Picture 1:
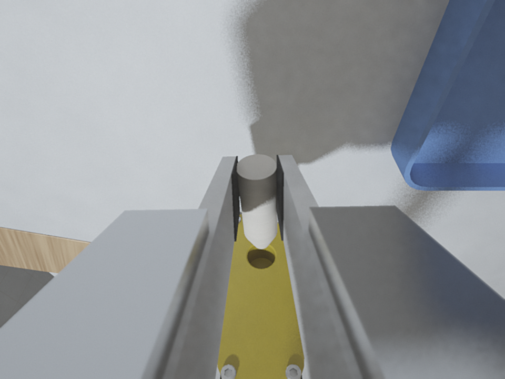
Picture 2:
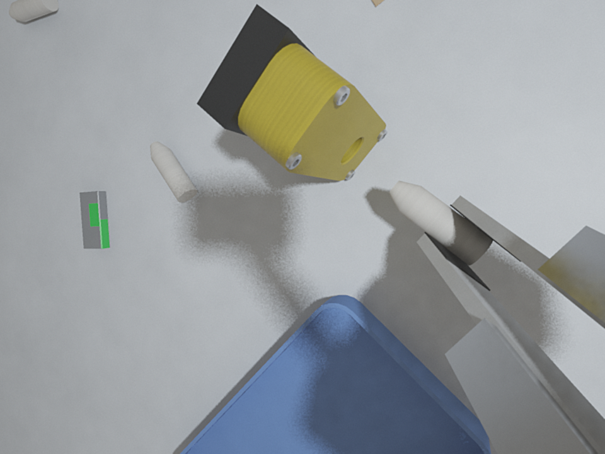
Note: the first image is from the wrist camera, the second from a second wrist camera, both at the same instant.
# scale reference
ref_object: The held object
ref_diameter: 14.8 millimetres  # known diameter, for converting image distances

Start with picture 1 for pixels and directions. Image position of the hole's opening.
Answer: (261, 255)
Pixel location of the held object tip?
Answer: (261, 242)
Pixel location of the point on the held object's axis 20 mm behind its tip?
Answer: (259, 213)
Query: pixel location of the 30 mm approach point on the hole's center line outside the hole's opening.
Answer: (260, 222)
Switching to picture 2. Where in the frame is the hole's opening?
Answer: (352, 151)
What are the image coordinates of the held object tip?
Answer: (393, 187)
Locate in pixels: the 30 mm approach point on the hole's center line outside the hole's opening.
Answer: (399, 189)
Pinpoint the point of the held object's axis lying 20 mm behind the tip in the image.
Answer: (430, 214)
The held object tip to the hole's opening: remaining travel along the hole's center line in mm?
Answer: 28.6 mm
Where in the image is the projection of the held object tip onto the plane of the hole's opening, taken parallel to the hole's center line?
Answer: (346, 148)
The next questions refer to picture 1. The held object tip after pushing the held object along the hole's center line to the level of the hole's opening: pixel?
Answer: (261, 273)
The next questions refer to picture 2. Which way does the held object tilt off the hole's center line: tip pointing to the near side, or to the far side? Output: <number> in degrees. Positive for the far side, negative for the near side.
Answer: -3
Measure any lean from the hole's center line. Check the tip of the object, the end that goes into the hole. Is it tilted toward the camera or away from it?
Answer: Toward the camera
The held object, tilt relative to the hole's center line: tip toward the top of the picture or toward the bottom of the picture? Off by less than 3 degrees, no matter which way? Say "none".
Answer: none
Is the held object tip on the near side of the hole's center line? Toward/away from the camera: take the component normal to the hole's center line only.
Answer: Yes
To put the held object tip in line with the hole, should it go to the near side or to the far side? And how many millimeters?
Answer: Far side, 10.8 mm
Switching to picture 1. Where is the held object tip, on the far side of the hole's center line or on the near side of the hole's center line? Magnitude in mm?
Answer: Near side, 10.8 mm
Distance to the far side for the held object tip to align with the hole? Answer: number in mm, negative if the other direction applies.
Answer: 10.8
